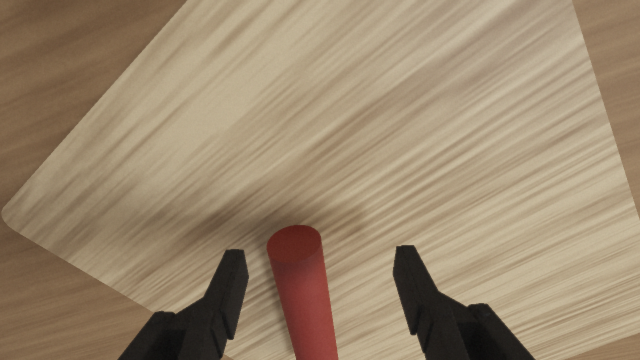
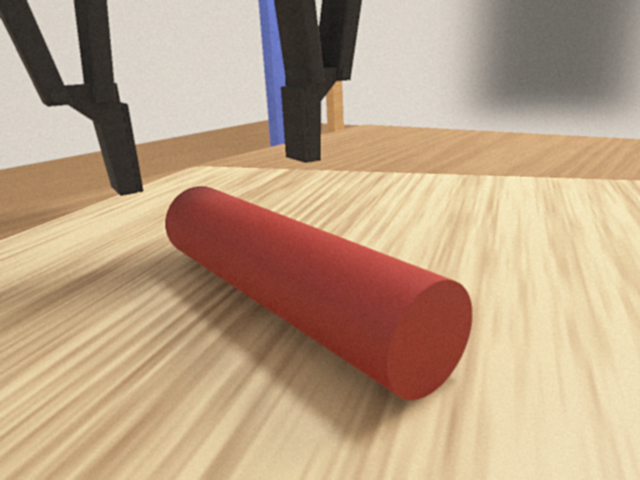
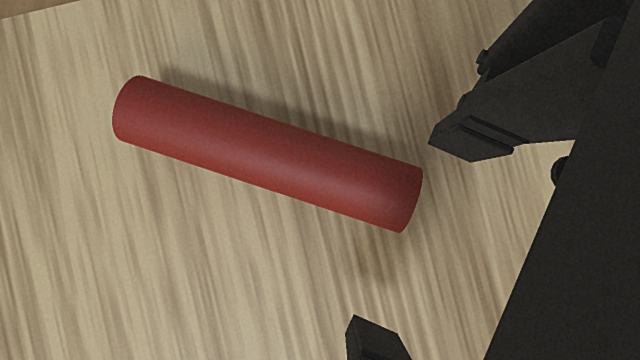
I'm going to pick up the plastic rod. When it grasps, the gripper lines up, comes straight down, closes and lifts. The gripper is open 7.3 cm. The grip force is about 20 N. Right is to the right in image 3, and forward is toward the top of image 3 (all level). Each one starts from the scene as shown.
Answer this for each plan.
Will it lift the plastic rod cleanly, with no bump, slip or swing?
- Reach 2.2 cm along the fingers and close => Yes.
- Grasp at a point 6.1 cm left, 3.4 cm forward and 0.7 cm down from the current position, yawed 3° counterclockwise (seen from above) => No.
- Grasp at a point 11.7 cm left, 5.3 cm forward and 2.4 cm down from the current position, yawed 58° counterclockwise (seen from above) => No.
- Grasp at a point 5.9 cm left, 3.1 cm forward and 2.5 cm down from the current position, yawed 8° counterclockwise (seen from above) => Yes.
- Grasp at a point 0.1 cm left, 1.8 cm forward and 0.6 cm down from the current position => No.
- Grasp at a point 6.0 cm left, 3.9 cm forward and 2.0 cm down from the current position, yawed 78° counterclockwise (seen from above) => No.
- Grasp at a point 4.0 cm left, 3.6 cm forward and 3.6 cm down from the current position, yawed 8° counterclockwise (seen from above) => No.
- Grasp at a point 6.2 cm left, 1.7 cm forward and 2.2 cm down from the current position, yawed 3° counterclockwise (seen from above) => Yes.
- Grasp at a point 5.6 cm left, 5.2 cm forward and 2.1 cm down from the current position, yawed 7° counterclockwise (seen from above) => Yes.
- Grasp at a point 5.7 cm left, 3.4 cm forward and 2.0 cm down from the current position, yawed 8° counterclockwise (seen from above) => Yes.
